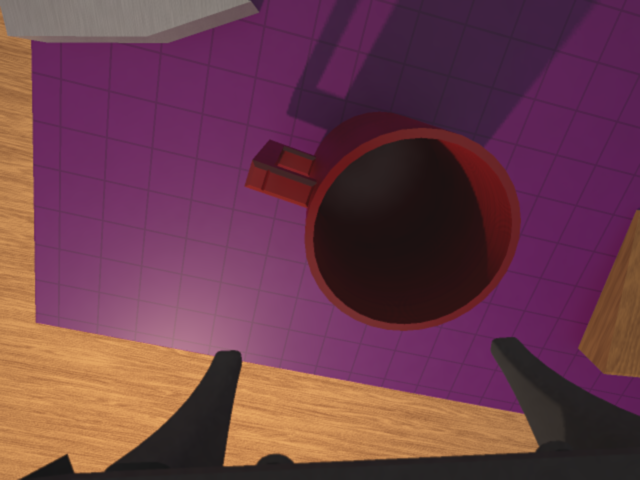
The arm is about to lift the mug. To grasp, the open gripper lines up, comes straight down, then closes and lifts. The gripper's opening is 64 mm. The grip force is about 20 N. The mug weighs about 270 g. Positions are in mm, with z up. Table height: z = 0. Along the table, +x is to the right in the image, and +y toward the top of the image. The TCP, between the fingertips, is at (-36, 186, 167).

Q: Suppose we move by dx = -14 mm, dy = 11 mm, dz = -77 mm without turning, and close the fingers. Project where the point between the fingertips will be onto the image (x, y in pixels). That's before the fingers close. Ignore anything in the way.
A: (311, 219)

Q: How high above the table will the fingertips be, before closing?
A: 90 mm

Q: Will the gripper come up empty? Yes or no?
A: No

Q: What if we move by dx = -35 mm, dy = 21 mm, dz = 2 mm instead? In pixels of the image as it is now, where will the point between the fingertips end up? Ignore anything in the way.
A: (220, 284)

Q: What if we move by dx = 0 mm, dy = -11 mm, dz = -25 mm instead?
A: (355, 332)

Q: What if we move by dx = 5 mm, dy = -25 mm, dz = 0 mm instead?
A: (382, 425)
